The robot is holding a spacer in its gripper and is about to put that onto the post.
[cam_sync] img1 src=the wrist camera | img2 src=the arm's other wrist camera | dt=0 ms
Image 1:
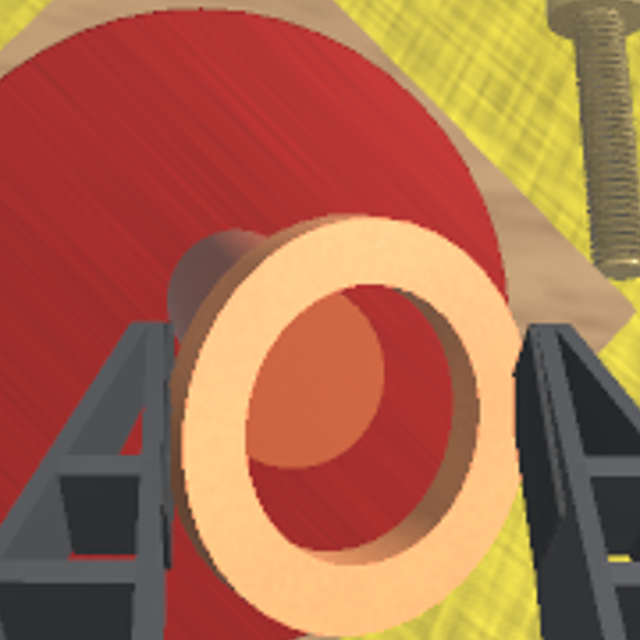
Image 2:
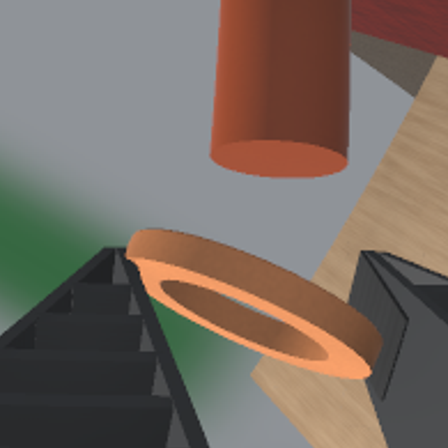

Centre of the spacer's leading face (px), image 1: x=342, y=413
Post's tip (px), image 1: x=294, y=374
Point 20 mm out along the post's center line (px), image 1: x=331, y=420
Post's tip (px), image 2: x=278, y=160
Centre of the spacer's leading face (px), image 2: x=256, y=292
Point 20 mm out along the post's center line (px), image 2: x=266, y=314
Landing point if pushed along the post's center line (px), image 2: x=267, y=159
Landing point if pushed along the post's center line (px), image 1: x=309, y=373

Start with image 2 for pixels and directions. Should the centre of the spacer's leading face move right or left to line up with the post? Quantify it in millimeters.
Right, 1.4 mm

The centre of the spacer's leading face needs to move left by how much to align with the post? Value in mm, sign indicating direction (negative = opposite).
-1.4
